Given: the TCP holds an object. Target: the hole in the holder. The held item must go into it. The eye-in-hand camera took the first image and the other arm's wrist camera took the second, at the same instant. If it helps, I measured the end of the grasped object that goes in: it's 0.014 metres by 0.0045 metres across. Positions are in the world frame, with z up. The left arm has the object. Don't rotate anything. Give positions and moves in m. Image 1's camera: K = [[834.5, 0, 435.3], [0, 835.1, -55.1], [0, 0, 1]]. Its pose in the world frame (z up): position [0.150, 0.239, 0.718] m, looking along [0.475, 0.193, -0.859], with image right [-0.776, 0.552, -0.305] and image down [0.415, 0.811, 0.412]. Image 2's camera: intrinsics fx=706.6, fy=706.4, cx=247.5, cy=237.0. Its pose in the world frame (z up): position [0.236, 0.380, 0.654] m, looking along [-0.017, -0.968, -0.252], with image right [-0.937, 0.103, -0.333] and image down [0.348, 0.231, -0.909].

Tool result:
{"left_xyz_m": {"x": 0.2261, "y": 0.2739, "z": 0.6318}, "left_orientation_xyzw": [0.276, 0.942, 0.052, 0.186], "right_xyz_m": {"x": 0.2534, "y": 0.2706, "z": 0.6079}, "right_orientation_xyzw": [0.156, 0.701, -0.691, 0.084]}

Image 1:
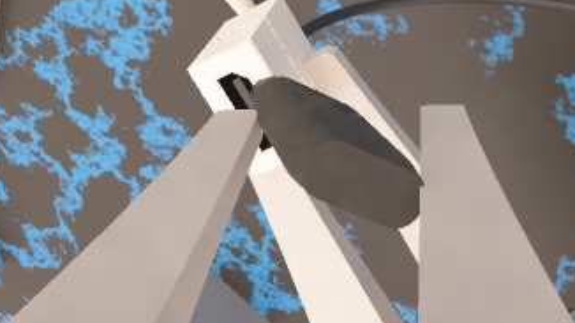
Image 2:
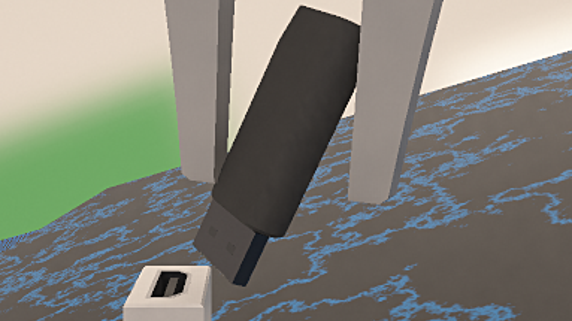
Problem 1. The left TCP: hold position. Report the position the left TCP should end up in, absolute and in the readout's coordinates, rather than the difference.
{"x": 0.2261, "y": 0.2739, "z": 0.6318}
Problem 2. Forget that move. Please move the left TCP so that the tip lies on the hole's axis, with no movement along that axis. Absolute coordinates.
{"x": 0.2338, "y": 0.2723, "z": 0.6345}
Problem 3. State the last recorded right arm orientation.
[0.156, 0.701, -0.691, 0.084]
